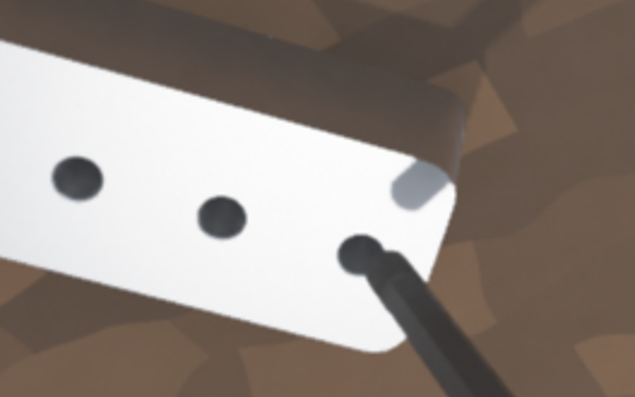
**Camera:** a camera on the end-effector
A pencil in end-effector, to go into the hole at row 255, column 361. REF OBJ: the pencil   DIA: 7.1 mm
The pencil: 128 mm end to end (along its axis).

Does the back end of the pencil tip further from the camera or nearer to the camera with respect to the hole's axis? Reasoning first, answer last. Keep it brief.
Leading end at (386, 269)
30 mm back along its center line: (436, 337)
If it were straight, that would be at (363, 369)
The difference has a component of 37.4 px nearer to the camera
At about 6.48 px/mm, that's 37.4 / 6.48 = 5.8 mm
Its back end leans asin(5.8 / 30) = 11° that way, so its leading end points further from the camera
Answer: nearer
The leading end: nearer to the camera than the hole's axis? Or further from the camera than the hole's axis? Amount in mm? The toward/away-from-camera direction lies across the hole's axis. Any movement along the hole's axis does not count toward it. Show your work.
Leading end at (386, 269), hole at (361, 255)
Gap along the axis ≈ 16.3 mm
Pushed straight in, it lands at (396, 223)
Its miss has a component of 38.3 px nearer to the camera
Scale that way ≈ 5.55 px/mm
Offset = 38.3 / 5.55 = 6.9 mm
Answer: nearer, 6.9 mm
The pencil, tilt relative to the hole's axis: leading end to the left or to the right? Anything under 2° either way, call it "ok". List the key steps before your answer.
Leading end at (386, 269)
30 mm back along its center line: (436, 337)
If it were straight, that would be at (363, 369)
The difference has a component of 63.8 px to the right
At about 7.24 px/mm, that's 63.8 / 7.24 = 8.8 mm
Its back end leans asin(8.8 / 30) = 17° that way, so its leading end points to the left
Answer: left
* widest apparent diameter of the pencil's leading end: 34 px
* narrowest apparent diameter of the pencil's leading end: 30 px
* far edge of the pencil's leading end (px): (383, 285)
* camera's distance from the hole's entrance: 29.4 cm
